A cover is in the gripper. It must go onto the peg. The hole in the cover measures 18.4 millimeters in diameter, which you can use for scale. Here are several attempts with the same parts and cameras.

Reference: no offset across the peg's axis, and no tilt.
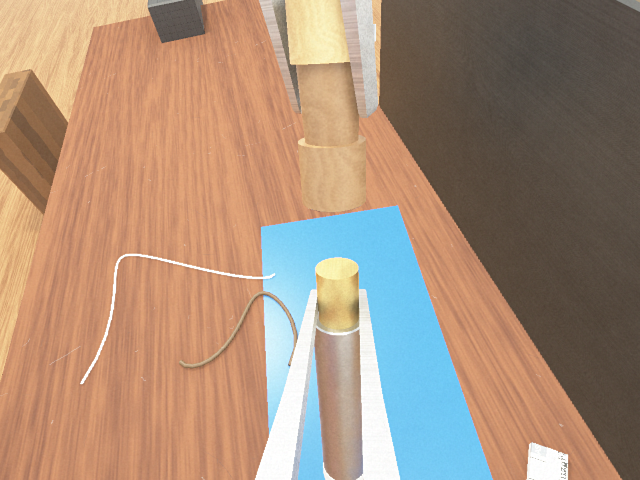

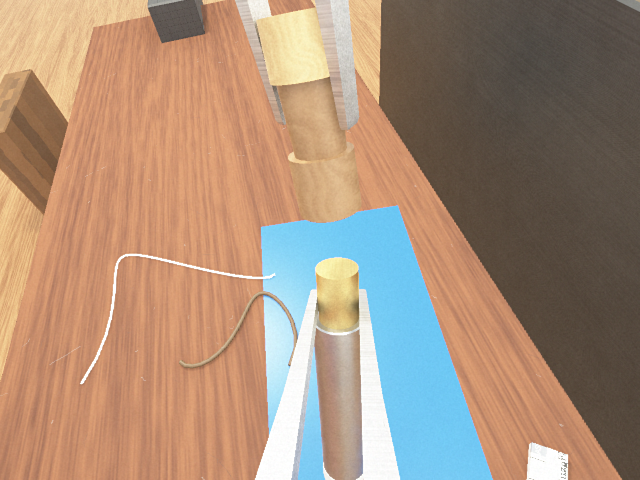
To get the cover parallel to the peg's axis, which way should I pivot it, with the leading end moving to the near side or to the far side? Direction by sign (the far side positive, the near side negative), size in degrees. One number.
-3
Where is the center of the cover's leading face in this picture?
[330, 208]
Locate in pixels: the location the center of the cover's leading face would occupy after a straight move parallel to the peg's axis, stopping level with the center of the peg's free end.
[333, 266]
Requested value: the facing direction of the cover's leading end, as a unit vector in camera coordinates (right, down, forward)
[0.17, 0.86, 0.48]

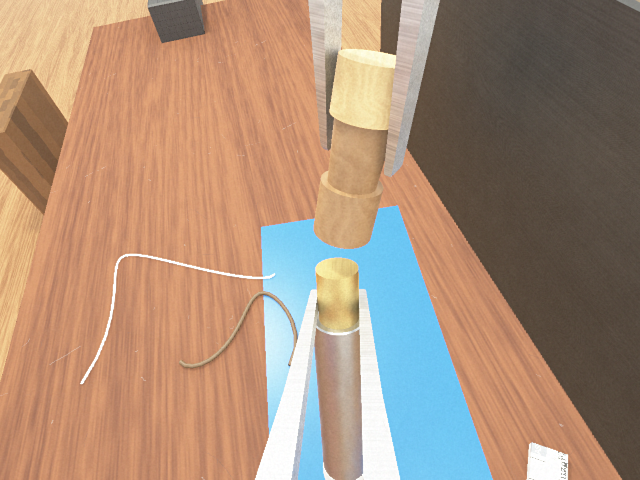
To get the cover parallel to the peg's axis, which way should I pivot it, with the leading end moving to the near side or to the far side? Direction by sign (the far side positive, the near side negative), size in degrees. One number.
-9
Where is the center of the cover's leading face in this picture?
[342, 231]
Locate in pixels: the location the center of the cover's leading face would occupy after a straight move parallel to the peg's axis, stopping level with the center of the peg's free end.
[343, 259]
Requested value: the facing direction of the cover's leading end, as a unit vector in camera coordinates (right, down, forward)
[-0.13, 0.81, 0.57]

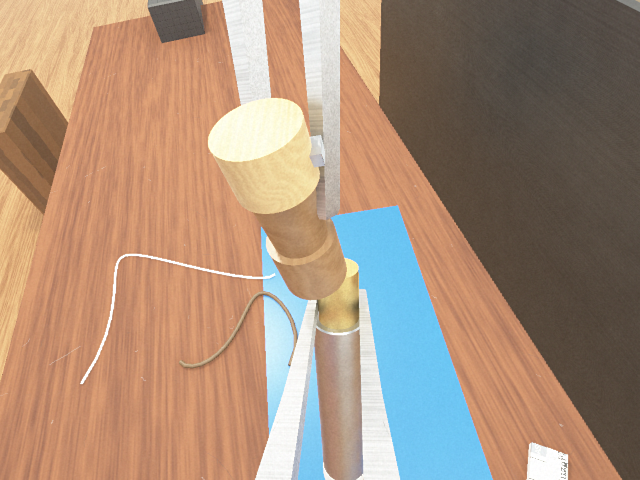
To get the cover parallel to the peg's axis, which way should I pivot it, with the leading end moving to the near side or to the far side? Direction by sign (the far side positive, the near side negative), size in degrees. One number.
-25
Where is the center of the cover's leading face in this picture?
[315, 272]
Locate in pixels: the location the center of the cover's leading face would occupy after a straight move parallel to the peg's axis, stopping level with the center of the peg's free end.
[316, 284]
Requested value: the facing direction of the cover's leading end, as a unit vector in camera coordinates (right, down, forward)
[0.22, 0.61, 0.76]
